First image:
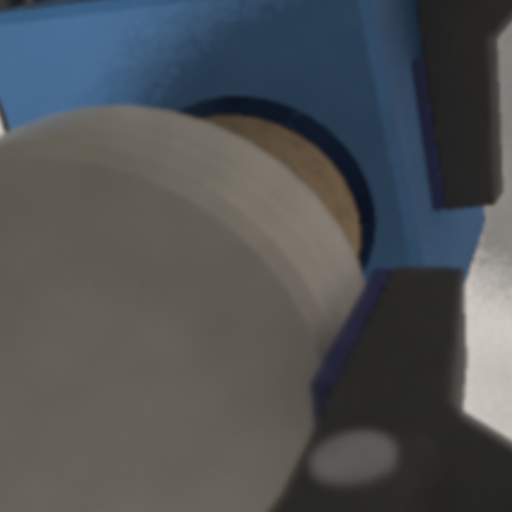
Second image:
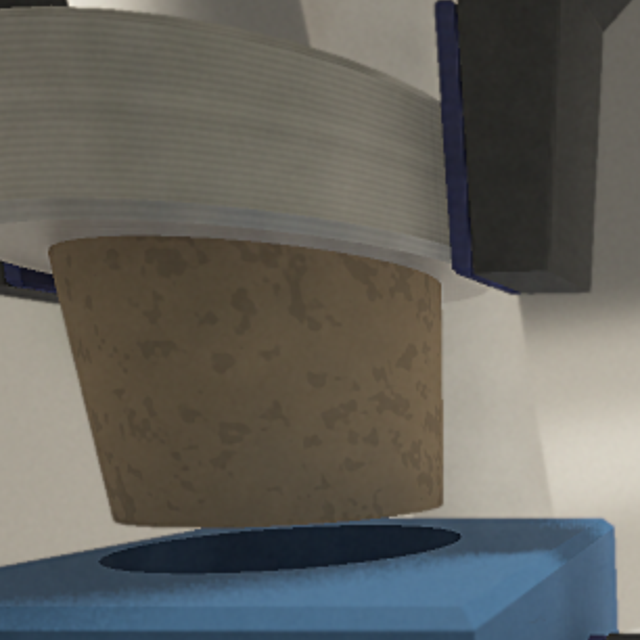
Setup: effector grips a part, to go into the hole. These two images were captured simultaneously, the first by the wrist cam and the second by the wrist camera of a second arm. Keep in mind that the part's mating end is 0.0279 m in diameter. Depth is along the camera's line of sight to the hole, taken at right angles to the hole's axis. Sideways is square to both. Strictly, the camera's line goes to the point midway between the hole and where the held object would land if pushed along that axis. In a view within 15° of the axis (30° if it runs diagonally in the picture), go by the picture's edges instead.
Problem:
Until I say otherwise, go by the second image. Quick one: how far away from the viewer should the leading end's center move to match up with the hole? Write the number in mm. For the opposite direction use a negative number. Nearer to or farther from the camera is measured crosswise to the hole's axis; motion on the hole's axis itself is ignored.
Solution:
-0.2
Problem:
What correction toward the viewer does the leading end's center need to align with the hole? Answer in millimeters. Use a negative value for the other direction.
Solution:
0.2
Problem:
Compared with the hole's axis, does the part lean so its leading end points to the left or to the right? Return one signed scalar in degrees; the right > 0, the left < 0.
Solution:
0.1
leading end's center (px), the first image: (244, 226)
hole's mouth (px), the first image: (253, 214)
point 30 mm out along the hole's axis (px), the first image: (121, 345)
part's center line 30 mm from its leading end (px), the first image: (104, 366)
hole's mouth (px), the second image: (298, 544)
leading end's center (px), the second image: (293, 509)
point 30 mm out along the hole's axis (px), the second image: (259, 199)
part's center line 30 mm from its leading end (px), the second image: (253, 159)
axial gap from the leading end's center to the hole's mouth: 3.2 mm
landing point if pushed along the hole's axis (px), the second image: (297, 544)
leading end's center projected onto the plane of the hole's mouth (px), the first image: (255, 216)
